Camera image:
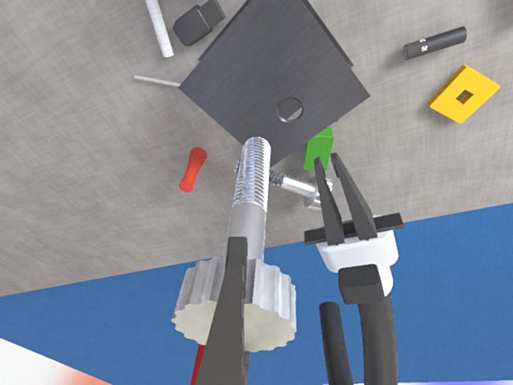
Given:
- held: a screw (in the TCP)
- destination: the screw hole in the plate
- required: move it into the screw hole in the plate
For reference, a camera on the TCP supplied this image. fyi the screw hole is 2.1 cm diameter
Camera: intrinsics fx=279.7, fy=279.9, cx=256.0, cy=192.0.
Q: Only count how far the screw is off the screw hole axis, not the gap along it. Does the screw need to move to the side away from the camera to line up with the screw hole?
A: Yes

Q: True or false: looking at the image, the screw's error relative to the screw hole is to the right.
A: False

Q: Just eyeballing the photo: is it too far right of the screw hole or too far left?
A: It's too far left.

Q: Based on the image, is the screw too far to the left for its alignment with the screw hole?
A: Yes
